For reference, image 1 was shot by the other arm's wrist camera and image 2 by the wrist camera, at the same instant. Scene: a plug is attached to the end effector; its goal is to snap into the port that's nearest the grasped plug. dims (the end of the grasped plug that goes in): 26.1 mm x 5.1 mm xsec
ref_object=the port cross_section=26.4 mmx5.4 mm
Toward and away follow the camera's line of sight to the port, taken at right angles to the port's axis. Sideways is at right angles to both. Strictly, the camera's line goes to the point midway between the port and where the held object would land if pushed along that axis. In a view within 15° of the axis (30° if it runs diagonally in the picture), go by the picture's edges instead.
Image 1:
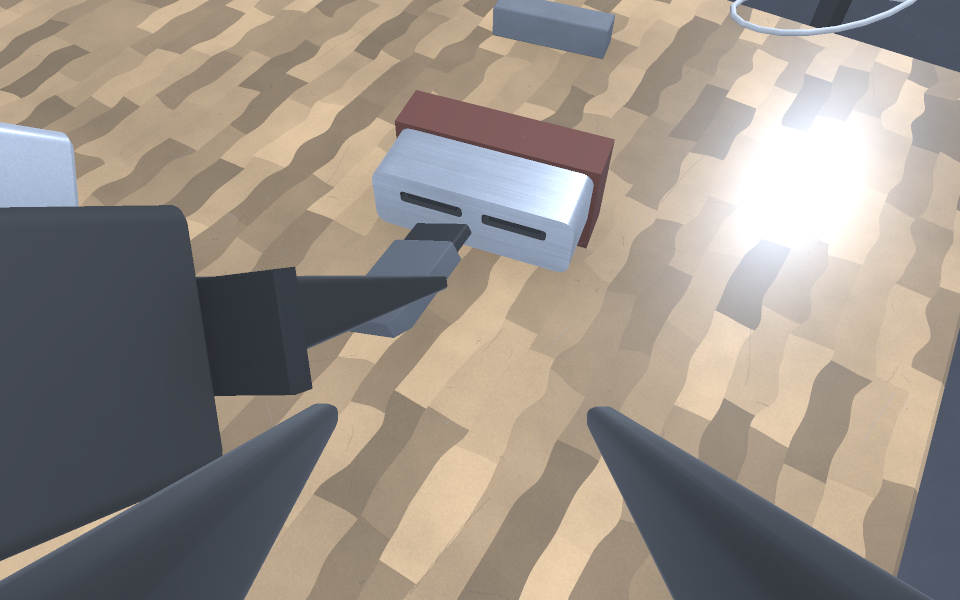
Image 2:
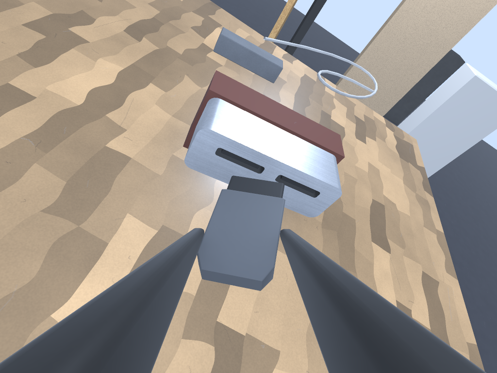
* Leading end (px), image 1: x=443, y=228
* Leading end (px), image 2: x=257, y=182
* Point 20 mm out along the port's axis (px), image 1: x=410, y=239
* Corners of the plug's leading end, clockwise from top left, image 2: x=231, y=174, x=284, y=183, x=283, y=190, x=231, y=182
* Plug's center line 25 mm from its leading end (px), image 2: x=247, y=221
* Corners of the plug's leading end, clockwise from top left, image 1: x=415, y=222, x=467, y=223, x=472, y=233, x=420, y=232

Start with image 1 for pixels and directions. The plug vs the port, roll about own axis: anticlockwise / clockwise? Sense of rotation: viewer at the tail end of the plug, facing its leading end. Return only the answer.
Anticlockwise

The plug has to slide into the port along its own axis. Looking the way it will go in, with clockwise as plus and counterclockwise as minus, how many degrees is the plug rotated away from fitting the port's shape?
-26.4°
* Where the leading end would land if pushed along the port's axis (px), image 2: x=259, y=167
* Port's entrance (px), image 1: x=430, y=204

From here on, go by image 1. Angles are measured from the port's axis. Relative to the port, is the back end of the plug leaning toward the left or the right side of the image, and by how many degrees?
Toward the left side, 7.1 degrees

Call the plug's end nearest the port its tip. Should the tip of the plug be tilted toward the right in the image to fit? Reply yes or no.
no
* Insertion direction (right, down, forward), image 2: [0.08, -0.72, 0.69]
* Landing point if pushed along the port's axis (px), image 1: x=454, y=208
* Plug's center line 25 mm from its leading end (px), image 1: x=409, y=272
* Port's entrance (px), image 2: x=240, y=161

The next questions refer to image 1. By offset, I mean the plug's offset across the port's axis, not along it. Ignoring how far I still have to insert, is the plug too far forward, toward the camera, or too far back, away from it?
It's too far forward.
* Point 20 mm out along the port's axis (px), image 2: x=235, y=190

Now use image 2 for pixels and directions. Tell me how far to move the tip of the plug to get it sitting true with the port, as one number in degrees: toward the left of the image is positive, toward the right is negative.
6.9°

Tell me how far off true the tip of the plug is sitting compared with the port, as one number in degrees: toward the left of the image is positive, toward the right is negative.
-6.9°
